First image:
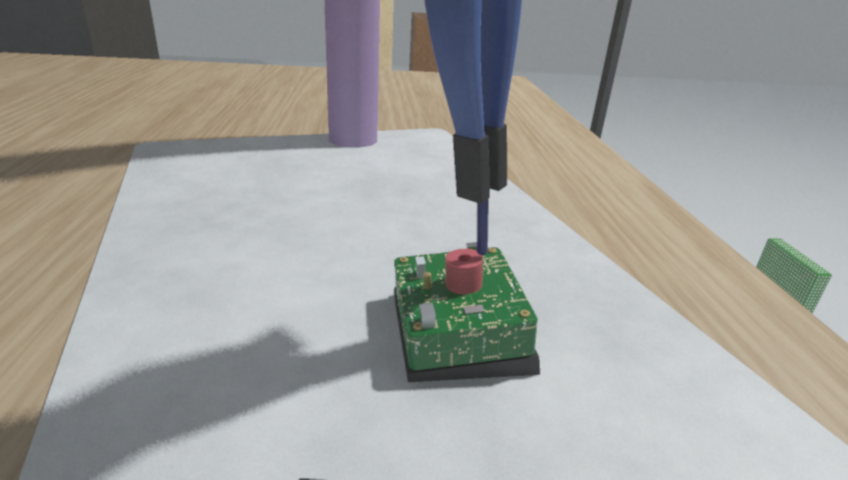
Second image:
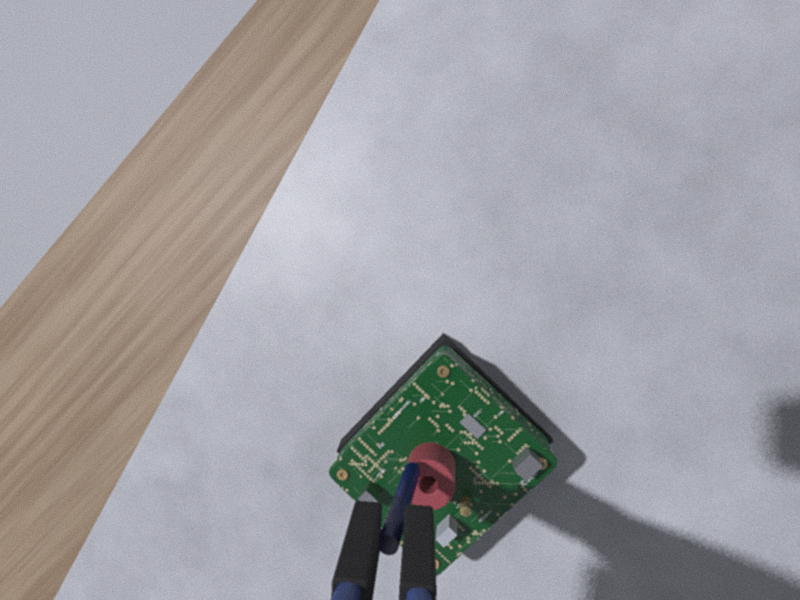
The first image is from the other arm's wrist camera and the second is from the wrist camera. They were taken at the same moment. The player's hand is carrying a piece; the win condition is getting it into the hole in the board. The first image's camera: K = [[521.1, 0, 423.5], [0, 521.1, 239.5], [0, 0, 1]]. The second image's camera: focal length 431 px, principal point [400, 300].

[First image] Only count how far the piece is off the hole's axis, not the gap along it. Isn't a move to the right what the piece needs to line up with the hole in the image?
No

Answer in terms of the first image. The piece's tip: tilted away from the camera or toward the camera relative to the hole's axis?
Toward

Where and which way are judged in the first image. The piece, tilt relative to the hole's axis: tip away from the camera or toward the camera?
Toward
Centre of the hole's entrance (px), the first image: [464, 257]
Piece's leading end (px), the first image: [482, 254]
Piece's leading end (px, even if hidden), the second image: [413, 466]
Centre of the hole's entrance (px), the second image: [428, 485]
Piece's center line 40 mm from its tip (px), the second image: [388, 543]
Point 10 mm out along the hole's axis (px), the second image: [426, 500]
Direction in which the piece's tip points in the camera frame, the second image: [0.19, -0.12, 0.97]
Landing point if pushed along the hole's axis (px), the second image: [414, 464]
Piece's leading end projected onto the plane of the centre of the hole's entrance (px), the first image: [482, 257]

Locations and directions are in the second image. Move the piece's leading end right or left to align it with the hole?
Right

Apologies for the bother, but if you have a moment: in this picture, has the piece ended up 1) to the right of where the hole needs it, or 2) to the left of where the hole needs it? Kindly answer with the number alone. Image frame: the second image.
2
